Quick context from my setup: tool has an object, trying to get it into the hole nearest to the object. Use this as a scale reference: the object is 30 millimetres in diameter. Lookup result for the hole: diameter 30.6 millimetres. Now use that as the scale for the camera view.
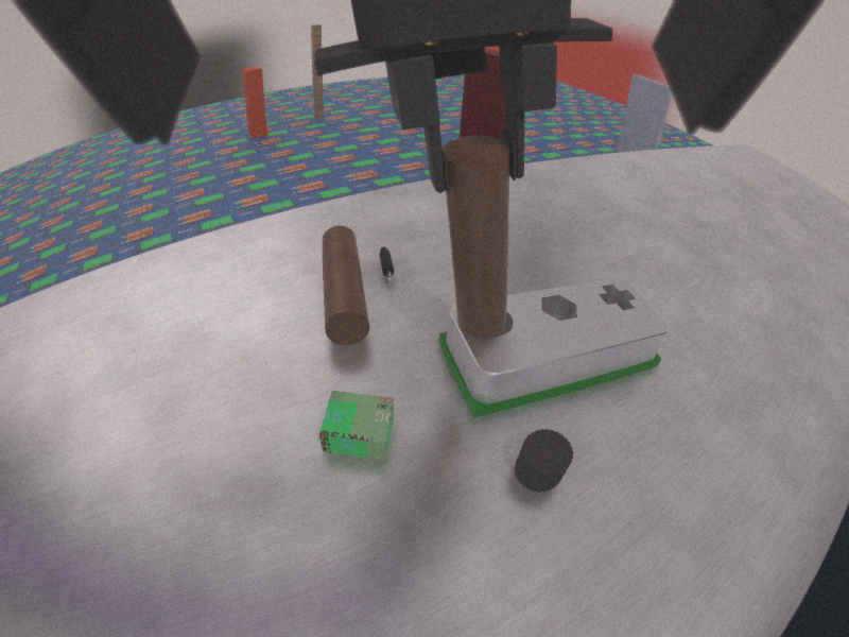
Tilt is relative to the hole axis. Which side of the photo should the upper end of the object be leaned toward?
The right.

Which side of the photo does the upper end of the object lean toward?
The left.

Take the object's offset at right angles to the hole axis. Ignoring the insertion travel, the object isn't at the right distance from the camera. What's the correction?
Move it farther from the camera.

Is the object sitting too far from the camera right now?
No

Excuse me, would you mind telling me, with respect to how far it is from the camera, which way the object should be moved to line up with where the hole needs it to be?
Farther from the camera

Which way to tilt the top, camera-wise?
Away from the camera.

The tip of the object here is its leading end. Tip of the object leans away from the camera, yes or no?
Yes

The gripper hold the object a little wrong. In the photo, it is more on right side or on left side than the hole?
Left side

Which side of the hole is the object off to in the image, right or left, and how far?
Left, 4.6 mm

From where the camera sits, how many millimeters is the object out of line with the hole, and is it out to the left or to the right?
4.6 mm, to the left
